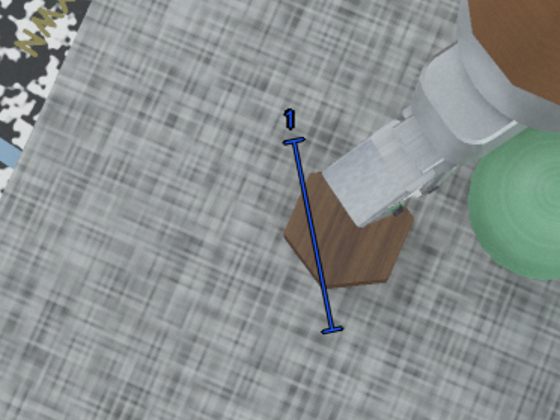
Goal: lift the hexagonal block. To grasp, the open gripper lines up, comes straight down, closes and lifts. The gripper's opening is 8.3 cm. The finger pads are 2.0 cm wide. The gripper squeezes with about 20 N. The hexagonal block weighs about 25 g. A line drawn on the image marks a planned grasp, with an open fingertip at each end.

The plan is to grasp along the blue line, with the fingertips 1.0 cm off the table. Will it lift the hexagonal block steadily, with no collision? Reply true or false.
true
